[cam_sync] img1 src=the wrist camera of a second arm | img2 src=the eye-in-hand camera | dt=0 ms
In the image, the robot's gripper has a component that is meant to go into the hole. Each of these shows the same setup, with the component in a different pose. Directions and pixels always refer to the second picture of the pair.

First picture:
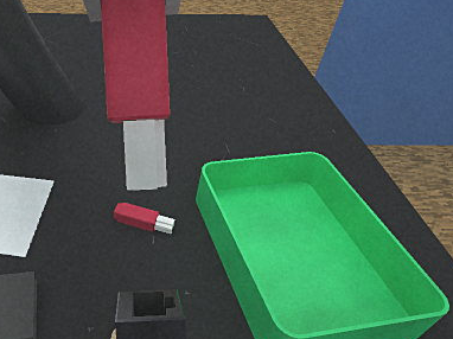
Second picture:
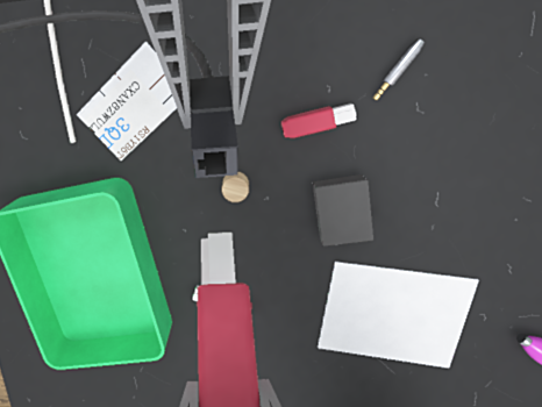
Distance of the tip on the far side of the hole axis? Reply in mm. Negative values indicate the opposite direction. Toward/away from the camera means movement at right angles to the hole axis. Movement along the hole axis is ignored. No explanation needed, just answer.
+3
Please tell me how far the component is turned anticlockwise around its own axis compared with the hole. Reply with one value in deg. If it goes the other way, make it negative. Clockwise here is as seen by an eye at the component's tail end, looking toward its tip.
0
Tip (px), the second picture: (220, 241)
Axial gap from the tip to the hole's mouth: 26 mm

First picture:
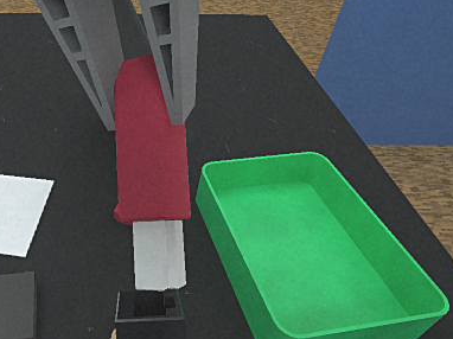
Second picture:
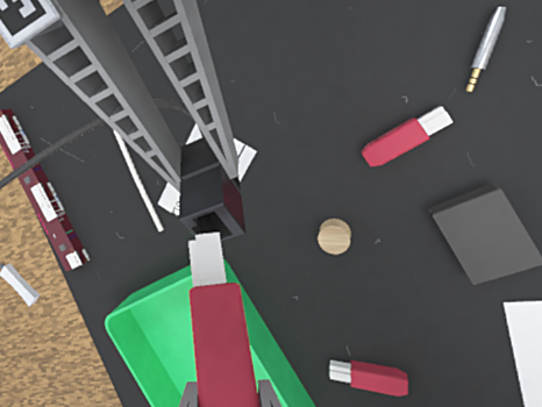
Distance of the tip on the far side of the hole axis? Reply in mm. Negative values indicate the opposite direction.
+3
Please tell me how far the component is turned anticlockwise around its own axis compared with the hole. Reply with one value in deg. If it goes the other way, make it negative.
-24
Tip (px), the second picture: (208, 241)
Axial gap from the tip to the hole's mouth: 3 mm

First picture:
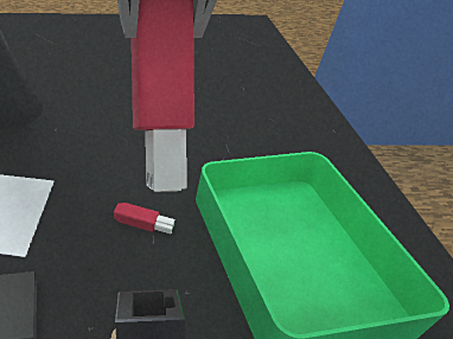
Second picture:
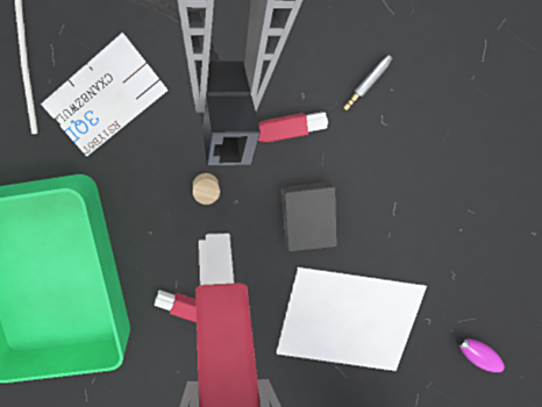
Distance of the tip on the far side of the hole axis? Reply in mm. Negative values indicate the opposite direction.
+13
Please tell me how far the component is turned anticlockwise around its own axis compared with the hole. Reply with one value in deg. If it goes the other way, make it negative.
+8
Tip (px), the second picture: (218, 242)
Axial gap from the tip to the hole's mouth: 24 mm

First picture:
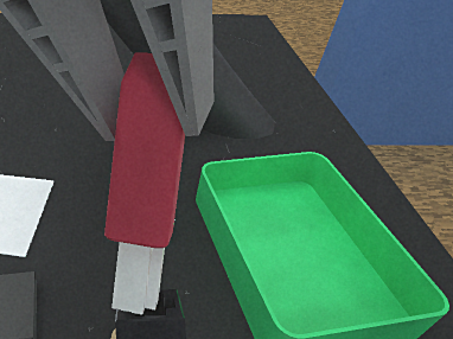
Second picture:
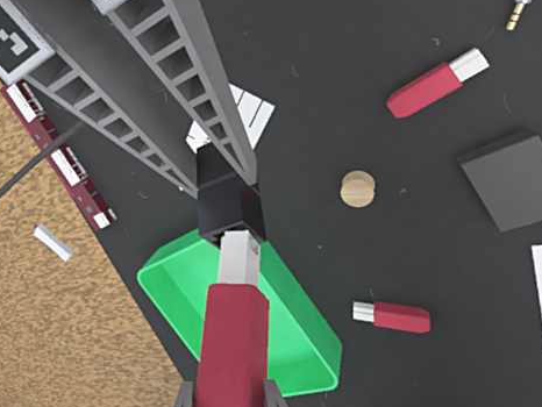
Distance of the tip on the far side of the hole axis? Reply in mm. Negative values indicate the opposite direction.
-2
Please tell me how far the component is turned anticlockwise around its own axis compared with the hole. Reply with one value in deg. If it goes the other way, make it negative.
-10
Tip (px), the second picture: (243, 238)
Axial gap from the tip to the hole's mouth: 1 mm
